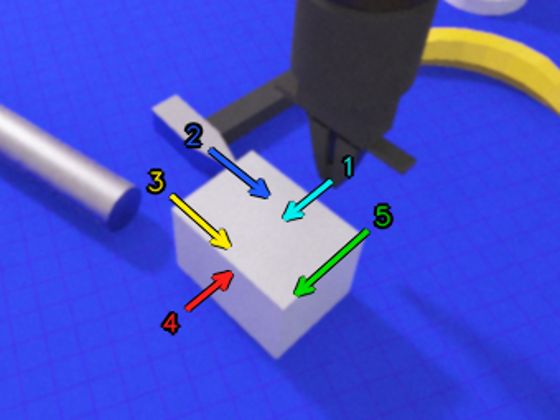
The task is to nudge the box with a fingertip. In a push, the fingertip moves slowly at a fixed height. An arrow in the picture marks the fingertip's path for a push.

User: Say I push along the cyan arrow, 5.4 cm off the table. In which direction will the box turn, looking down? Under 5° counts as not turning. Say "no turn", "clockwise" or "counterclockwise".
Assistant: no turn
